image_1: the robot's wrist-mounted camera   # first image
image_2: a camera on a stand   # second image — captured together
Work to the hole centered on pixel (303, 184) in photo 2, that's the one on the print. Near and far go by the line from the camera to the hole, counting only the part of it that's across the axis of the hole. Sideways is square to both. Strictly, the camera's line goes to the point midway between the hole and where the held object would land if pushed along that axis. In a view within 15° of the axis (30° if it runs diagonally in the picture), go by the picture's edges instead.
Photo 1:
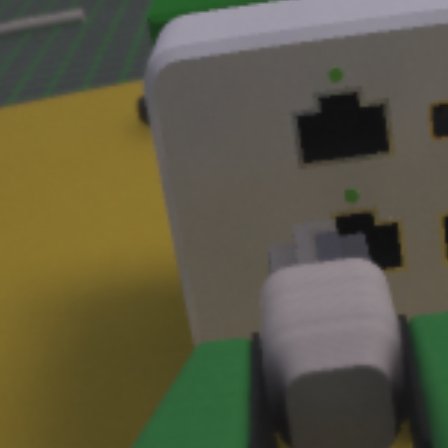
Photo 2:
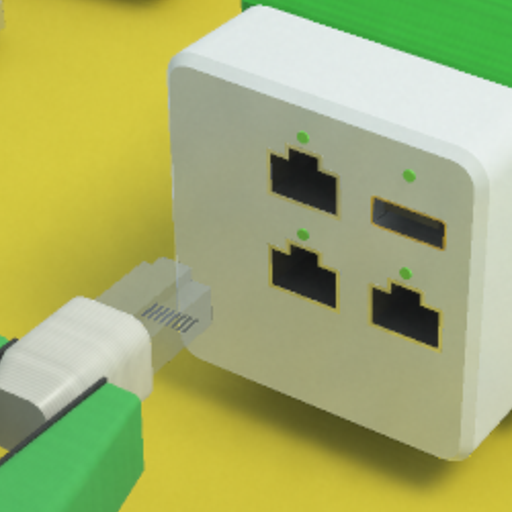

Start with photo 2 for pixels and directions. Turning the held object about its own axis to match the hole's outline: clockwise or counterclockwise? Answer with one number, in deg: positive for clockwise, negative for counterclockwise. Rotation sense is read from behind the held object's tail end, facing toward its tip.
-1
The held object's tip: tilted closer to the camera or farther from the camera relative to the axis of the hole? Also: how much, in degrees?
1° farther
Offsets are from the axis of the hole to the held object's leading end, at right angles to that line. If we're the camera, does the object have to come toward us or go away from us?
toward us
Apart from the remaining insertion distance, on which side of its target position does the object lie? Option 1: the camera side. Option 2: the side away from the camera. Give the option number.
2
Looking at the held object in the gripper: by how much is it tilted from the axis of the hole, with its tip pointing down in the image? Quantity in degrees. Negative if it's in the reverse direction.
-1
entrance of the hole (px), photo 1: (343, 133)
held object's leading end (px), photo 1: (319, 263)
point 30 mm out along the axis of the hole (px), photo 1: (357, 219)
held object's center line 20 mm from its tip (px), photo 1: (330, 342)
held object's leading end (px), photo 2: (178, 291)
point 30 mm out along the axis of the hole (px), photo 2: (179, 281)
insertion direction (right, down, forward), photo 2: [0.43, -0.45, 0.78]
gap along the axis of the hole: 23.8 mm
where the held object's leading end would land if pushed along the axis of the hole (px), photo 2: (275, 215)
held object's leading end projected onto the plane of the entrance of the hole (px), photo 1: (313, 191)
